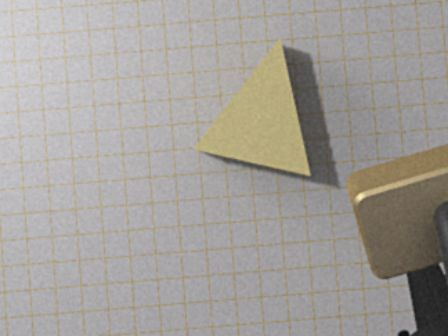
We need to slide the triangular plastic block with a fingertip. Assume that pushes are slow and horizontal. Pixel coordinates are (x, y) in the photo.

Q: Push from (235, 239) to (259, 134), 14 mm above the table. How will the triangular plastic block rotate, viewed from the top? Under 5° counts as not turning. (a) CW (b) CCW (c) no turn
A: c
